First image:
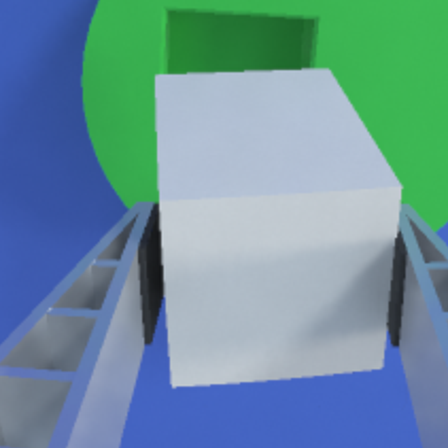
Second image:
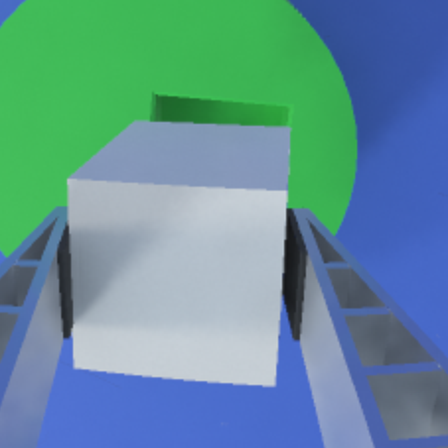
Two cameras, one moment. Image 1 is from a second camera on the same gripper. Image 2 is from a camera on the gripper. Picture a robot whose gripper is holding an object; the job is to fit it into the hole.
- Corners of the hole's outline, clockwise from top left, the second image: (155, 95), (289, 107), (274, 231), (147, 219)

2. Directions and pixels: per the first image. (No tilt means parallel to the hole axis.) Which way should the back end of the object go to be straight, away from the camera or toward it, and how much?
Toward the camera, 3 degrees.
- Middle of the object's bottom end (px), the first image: (242, 151)

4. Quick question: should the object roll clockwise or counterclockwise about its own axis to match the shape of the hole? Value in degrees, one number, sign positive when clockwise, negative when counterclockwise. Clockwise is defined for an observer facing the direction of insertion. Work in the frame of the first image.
+4

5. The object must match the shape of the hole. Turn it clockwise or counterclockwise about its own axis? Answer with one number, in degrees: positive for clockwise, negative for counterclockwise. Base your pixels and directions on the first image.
+4
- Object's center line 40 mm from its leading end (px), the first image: (271, 260)
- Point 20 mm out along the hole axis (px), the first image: (238, 115)
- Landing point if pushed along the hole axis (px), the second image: (214, 155)
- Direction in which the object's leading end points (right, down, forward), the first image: [-0.15, -0.34, 0.93]
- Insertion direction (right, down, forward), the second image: [0.07, -0.19, 0.98]
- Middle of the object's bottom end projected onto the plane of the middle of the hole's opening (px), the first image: (238, 97)

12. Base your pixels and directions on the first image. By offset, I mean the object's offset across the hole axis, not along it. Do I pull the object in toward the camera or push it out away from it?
Pull it in toward the camera, 3 mm.

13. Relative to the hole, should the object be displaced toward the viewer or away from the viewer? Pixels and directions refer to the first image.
Toward the viewer
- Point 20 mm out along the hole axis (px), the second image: (214, 190)
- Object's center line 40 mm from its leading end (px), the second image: (182, 266)
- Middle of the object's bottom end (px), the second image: (210, 199)
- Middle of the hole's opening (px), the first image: (236, 86)

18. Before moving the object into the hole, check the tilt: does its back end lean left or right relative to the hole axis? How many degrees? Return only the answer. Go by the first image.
Right, 4°
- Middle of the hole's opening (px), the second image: (216, 165)

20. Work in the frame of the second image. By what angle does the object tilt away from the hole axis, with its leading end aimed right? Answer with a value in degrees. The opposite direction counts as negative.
+5
